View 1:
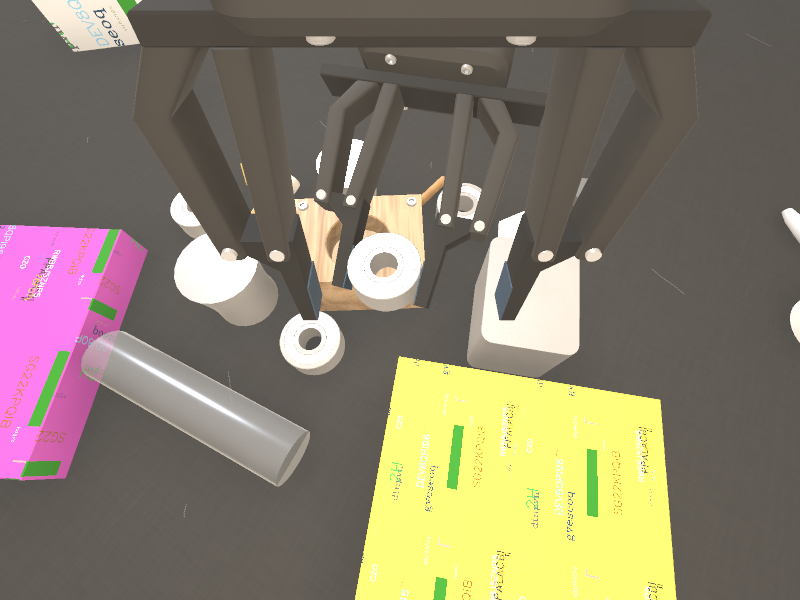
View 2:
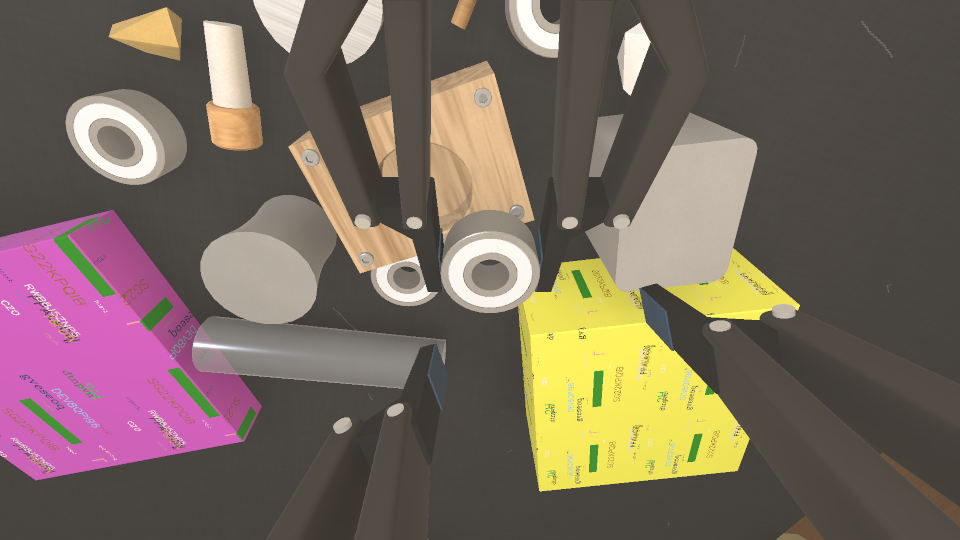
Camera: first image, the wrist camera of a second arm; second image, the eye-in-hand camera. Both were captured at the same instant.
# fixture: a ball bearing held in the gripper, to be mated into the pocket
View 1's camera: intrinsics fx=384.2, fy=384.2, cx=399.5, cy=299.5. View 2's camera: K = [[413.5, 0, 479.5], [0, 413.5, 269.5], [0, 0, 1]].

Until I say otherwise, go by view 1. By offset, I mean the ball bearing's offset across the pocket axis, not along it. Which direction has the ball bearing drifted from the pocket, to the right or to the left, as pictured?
It has drifted to the right.
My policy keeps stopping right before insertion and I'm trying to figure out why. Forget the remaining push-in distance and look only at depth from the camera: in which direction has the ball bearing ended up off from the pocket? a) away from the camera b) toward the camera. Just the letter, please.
b
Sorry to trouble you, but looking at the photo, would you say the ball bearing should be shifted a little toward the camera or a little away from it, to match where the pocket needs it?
away
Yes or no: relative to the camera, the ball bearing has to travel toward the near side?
No
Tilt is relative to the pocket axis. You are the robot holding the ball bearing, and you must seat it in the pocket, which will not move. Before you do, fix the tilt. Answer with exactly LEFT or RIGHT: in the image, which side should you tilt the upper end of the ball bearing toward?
RIGHT
